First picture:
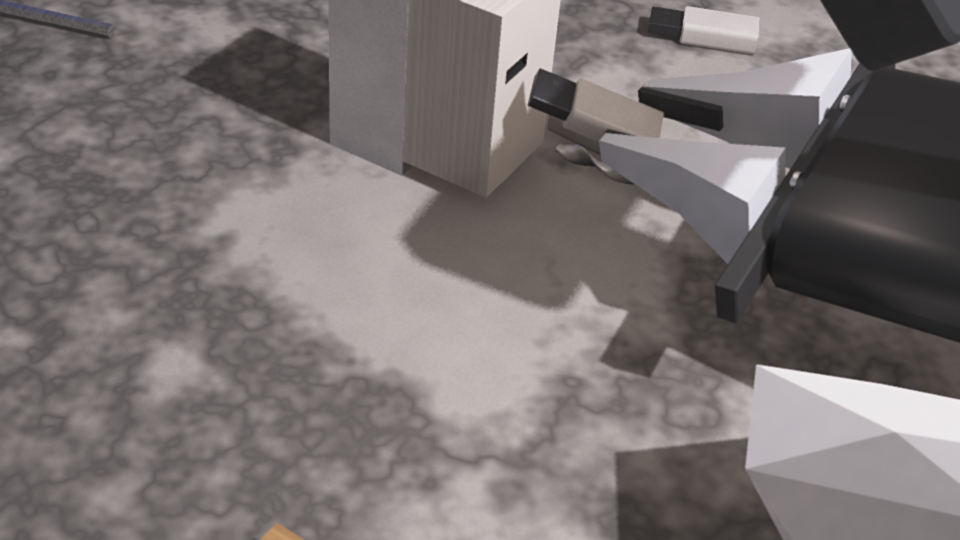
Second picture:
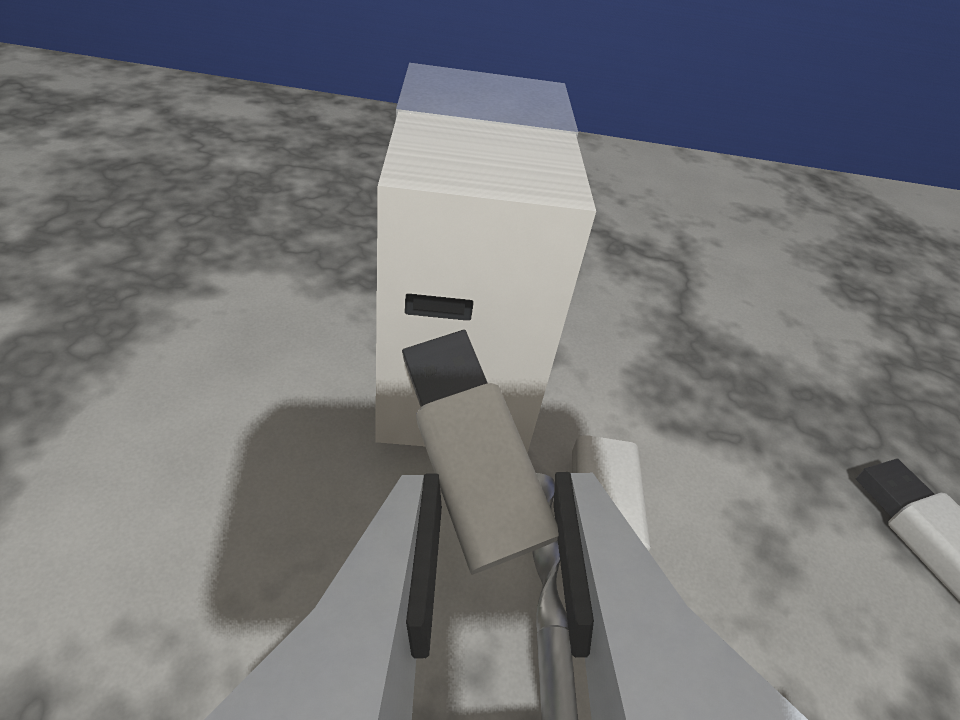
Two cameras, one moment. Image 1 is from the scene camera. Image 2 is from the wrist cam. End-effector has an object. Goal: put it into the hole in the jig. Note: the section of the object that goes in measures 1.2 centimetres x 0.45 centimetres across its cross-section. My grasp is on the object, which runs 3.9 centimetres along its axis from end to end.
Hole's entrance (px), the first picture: [516, 68]
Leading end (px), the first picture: [533, 86]
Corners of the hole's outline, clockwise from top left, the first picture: [506, 71], [528, 51], [526, 66], [504, 85]
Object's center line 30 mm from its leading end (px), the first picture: [626, 125]
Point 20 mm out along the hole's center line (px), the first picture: [577, 92]
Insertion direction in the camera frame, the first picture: [-0.85, -0.39, 0.35]
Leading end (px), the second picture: [434, 343]
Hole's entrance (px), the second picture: [438, 307]
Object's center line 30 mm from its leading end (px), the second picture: [494, 500]
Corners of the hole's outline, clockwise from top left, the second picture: [405, 293], [474, 300], [470, 321], [404, 314]
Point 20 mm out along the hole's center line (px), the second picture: [431, 384]
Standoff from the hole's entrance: 6.2 mm
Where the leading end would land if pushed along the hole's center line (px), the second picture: [436, 322]
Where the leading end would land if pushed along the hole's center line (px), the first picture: [515, 79]
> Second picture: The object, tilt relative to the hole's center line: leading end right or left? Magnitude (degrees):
Left, 24 degrees
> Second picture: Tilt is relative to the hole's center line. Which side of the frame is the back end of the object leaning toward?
Right
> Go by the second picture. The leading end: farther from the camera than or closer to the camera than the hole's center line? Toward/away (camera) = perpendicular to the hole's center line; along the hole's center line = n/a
Farther
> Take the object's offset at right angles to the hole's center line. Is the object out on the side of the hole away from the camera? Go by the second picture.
Yes
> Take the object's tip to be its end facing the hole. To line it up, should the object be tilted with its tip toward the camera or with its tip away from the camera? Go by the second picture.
Tilt it 20° with its tip away from the camera.
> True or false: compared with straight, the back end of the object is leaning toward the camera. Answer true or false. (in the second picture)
false
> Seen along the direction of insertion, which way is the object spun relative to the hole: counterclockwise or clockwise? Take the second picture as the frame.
It's spun counterclockwise.
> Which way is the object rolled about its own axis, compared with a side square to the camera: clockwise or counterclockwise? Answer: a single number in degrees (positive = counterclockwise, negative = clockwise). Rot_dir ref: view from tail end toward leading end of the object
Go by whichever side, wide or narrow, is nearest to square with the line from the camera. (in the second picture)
-8
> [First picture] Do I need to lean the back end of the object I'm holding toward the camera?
Yes.
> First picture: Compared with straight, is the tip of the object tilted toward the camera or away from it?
The tip is tilted 31° toward the camera.
